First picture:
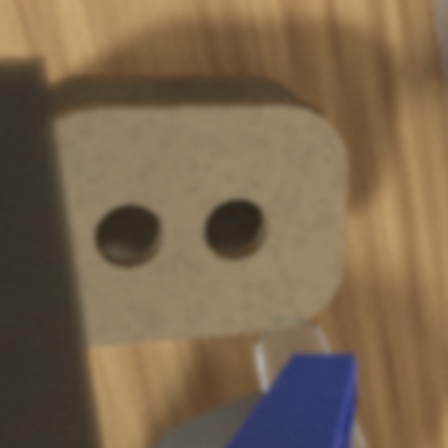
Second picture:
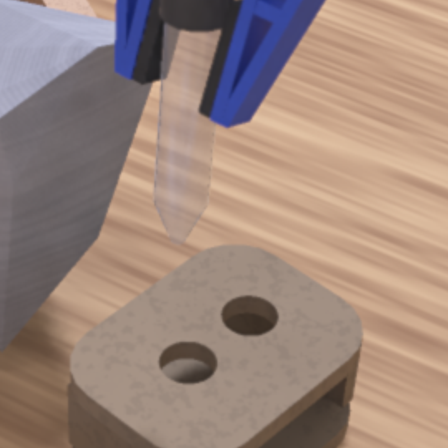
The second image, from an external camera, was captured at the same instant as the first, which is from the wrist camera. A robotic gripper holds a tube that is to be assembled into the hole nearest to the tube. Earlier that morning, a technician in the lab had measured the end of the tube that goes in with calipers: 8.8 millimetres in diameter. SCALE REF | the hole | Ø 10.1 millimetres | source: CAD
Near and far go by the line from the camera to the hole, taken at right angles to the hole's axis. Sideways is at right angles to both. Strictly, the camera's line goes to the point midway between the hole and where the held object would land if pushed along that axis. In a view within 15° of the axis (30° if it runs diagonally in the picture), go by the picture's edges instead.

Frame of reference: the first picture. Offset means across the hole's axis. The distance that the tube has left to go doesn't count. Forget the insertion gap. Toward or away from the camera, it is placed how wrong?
Too far away from the camera
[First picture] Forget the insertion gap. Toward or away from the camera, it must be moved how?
Toward the camera
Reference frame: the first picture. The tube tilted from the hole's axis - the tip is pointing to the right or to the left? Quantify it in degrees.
7 deg right
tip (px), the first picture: (282, 320)
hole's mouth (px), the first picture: (236, 229)
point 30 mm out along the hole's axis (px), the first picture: (286, 309)
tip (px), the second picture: (177, 240)
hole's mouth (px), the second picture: (188, 362)
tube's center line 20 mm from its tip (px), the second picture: (186, 133)
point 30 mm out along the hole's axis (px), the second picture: (194, 232)
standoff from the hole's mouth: 26.5 mm
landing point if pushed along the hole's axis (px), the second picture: (172, 354)
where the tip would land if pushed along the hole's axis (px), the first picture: (239, 249)
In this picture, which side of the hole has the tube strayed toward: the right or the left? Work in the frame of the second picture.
It has strayed toward the left.
